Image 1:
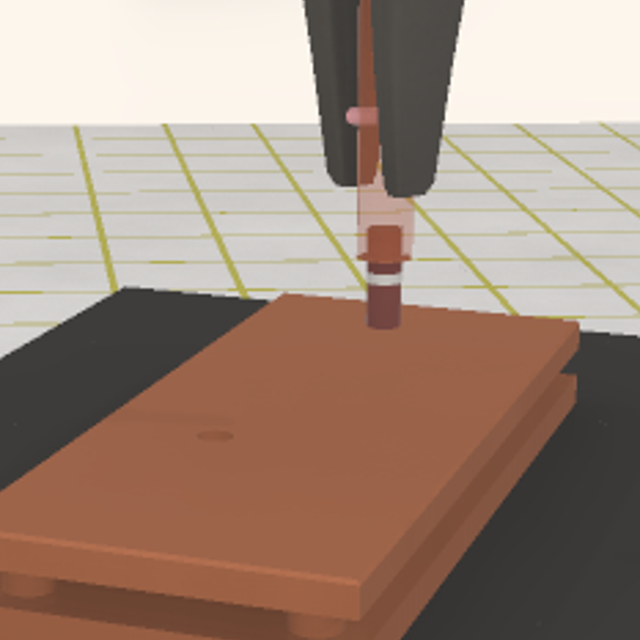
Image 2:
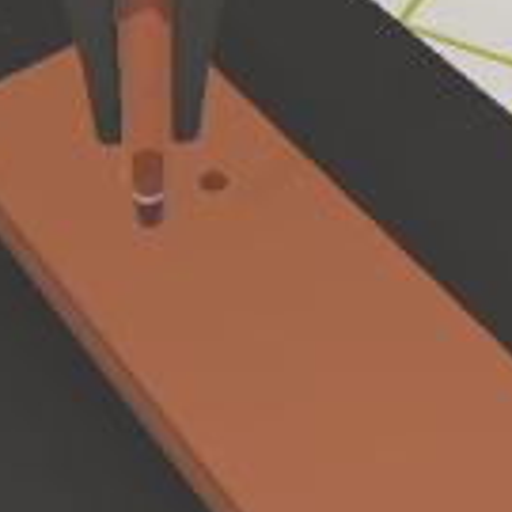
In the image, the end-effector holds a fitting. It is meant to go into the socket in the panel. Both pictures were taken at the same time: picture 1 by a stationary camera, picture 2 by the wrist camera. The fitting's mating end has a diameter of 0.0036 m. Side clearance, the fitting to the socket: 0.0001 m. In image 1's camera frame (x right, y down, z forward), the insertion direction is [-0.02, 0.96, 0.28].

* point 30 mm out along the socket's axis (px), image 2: x=213, y=10
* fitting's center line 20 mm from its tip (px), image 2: x=146, y=98
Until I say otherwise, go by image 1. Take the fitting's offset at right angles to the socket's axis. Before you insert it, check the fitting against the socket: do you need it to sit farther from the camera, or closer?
Closer
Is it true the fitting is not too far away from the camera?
No
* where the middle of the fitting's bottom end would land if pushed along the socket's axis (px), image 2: x=153, y=272
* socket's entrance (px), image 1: x=215, y=435
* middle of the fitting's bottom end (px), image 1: x=383, y=325
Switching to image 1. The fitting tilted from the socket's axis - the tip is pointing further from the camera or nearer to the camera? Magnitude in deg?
1° nearer
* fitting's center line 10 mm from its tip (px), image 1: x=384, y=228
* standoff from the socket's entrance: 11.1 mm
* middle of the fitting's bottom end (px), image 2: x=149, y=216
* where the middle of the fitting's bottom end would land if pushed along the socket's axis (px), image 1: x=379, y=430
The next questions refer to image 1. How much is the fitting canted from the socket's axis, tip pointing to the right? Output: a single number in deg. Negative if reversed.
1
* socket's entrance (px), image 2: x=213, y=181
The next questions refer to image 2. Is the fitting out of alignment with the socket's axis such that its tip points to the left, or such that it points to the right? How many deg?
1° left
